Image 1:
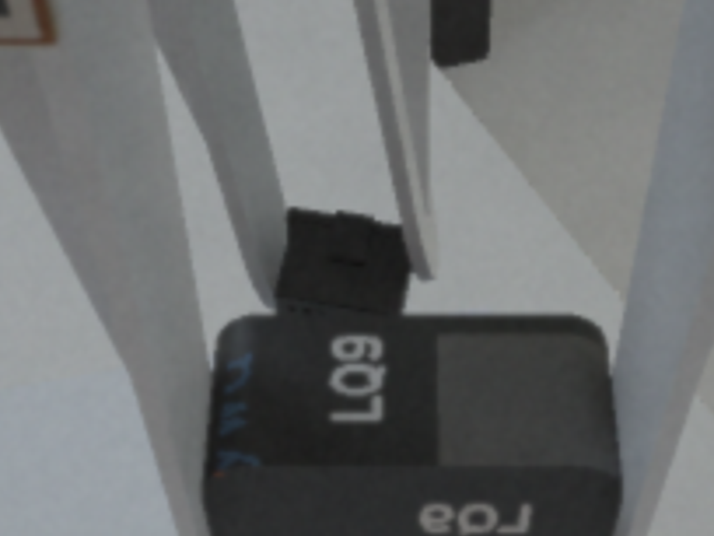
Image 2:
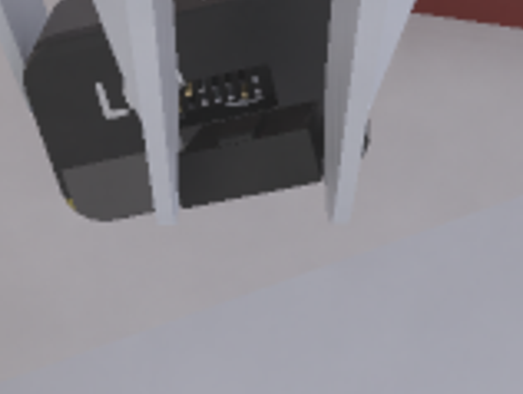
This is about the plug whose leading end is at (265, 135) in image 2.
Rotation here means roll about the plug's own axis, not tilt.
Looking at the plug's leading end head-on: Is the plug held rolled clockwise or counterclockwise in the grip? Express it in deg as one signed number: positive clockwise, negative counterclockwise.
16
